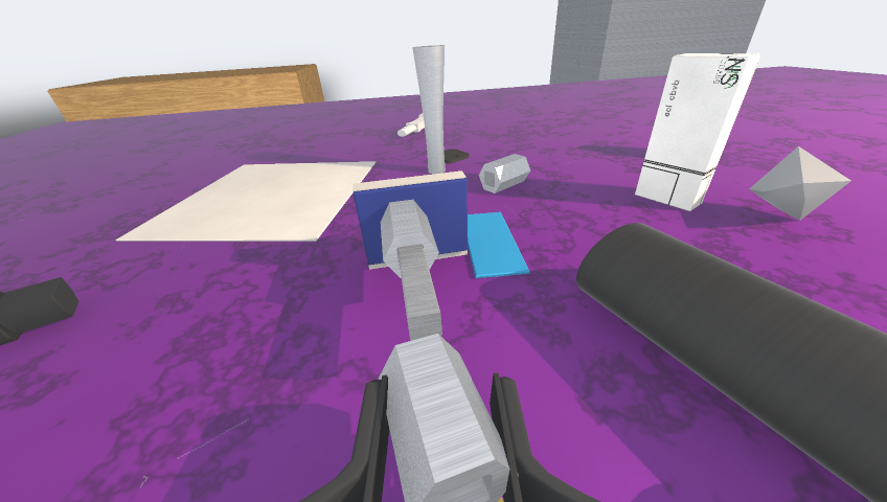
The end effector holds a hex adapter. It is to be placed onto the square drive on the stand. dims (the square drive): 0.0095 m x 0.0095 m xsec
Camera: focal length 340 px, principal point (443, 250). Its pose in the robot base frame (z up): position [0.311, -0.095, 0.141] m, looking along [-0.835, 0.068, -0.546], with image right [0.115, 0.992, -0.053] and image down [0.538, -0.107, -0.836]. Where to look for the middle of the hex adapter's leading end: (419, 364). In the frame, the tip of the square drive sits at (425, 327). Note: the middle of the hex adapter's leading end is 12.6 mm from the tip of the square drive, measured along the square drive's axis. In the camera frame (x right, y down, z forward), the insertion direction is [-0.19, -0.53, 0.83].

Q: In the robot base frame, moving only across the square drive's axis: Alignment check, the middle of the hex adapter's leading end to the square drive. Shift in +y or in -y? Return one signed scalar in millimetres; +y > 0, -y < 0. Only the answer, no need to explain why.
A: 3.2
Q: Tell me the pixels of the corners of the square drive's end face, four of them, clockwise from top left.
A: (406, 317), (440, 311), (442, 335), (410, 341)
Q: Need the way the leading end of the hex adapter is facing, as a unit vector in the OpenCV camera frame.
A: [-0.32, -0.49, 0.81]
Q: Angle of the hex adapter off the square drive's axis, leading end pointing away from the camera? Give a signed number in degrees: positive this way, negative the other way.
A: 1
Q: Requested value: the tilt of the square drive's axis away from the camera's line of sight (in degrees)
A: 45°
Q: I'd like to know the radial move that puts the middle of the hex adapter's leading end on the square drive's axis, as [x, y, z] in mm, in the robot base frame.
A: [-0.2, 3.2, -0.2]
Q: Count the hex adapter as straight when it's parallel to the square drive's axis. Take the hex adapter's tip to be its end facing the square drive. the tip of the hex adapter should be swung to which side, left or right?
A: right
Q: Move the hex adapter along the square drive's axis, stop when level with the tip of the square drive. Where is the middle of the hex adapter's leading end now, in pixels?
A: (414, 328)
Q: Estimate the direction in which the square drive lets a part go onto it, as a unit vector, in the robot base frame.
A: [-1.00, -0.07, 0.00]
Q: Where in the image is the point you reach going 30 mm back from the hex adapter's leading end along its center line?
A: (463, 488)
